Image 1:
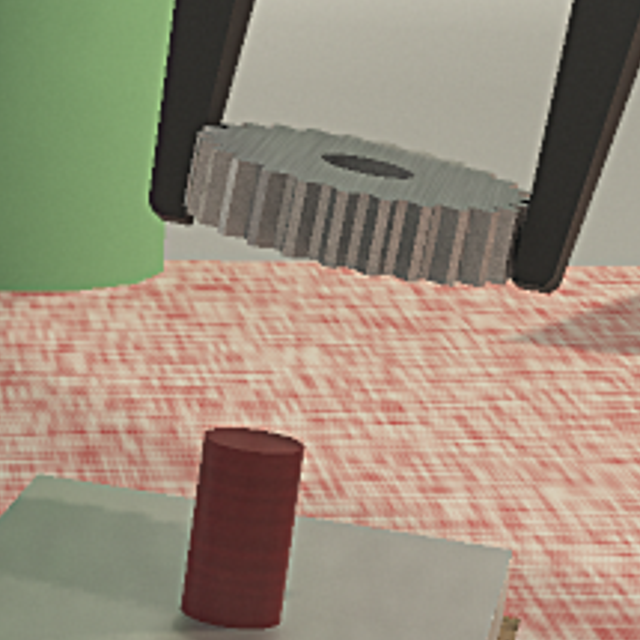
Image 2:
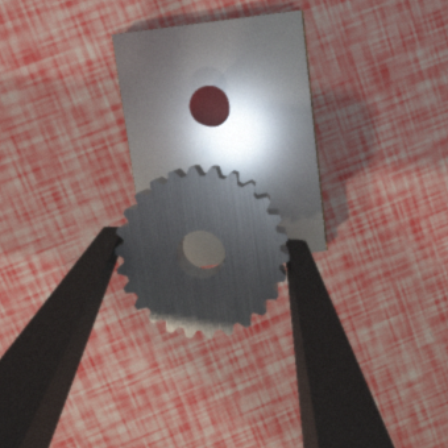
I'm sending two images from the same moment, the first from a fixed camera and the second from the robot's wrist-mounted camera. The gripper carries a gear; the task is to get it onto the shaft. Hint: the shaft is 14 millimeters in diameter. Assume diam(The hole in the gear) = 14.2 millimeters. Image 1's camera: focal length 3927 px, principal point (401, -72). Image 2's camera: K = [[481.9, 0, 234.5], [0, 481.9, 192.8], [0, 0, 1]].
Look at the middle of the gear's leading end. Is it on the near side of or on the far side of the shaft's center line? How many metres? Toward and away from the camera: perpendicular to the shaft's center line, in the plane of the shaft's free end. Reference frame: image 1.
0.0432 m to the far side

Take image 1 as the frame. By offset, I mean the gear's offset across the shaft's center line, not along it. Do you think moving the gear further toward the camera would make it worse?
No

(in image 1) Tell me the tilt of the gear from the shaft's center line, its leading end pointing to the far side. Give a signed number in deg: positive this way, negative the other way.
+1

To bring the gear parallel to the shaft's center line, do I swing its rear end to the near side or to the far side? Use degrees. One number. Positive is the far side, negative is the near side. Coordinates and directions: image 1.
+1

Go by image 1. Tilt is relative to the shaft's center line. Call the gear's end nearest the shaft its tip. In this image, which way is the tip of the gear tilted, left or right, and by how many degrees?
Left, 4 degrees

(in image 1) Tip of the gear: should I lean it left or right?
Right.

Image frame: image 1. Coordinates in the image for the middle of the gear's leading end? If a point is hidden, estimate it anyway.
(352, 238)

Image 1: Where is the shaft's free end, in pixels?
(254, 440)

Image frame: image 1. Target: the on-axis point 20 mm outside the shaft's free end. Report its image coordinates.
(274, 296)

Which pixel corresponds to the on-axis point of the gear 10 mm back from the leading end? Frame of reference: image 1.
(366, 172)

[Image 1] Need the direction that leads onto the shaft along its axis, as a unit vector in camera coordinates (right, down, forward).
[-0.14, 0.99, 0.09]

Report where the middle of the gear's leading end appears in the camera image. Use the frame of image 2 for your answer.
(205, 246)

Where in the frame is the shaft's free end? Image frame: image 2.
(209, 105)

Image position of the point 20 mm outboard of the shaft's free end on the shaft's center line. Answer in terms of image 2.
(206, 102)

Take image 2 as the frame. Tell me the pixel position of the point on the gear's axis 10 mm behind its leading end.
(201, 253)

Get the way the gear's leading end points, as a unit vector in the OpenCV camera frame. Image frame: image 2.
[0.07, -0.12, 0.99]

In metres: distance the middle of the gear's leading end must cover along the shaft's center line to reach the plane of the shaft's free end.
0.0222 m

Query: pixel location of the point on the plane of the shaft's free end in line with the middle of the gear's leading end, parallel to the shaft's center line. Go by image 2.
(209, 231)

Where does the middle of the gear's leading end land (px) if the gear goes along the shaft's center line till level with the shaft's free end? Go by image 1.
(332, 386)
